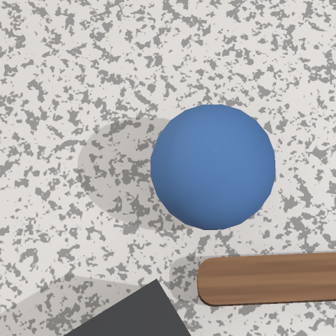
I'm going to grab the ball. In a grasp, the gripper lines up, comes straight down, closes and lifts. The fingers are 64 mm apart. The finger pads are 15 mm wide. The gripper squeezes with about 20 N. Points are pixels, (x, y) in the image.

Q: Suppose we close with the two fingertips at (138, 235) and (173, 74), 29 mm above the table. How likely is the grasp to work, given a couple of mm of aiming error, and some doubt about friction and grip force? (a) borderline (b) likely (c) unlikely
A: c
